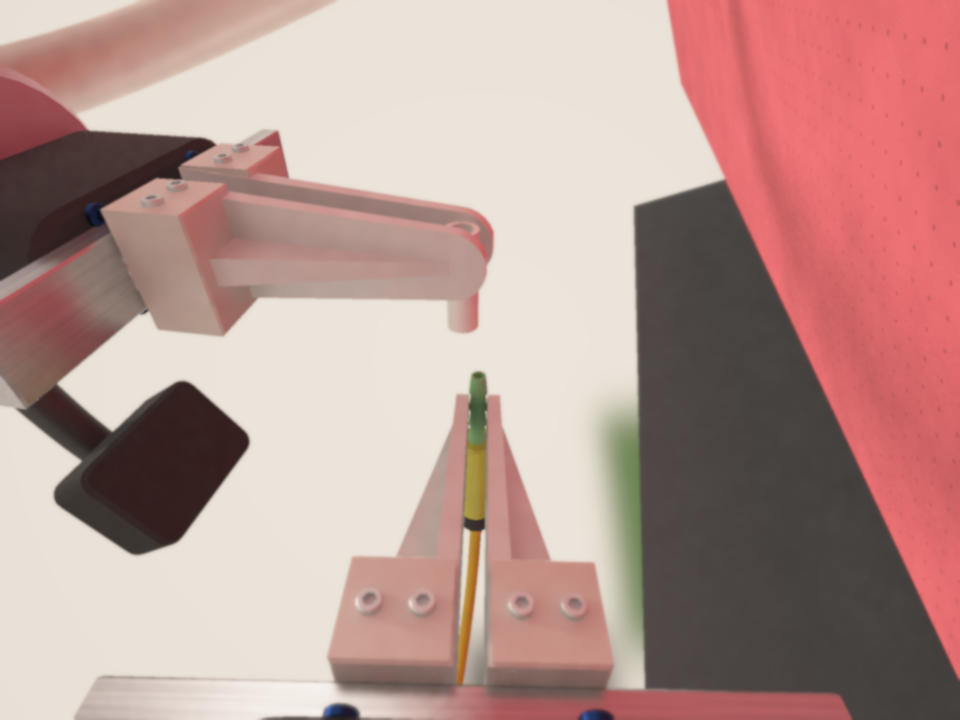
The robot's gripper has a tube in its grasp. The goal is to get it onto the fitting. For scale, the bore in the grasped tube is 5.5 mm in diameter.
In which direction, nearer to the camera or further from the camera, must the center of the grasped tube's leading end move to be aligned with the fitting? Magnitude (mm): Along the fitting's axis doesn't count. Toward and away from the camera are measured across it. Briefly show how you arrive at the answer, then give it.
Leading end at [462, 325], fitting at [478, 375]
Gap along the axis ≈ 12.0 mm
Pushed straight on, it lands at [462, 363]
Its miss has a component of 12.5 px further from the camera
Scale that way ≈ 2.35 px/mm
Offset = 12.5 / 2.35 = 5.3 mm
=> Nearer, 5.3 mm
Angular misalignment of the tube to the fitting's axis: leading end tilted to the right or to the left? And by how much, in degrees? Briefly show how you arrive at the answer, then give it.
Leading end at [462, 325]
10 mm back along its center line: [462, 291]
If it were straight, that would be at [462, 290]
The difference has a component of 0.3 px to the left
At about 4.16 px/mm, that's 0.3 / 4.16 = 0.1 mm
Its tail end leans asin(0.1 / 10) = 1° that way, so its leading end points to the right
=> Right, 1°
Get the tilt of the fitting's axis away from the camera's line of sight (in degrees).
51°
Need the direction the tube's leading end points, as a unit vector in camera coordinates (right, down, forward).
[-0.01, 0.77, 0.63]
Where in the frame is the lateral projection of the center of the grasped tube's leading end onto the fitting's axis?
[479, 337]
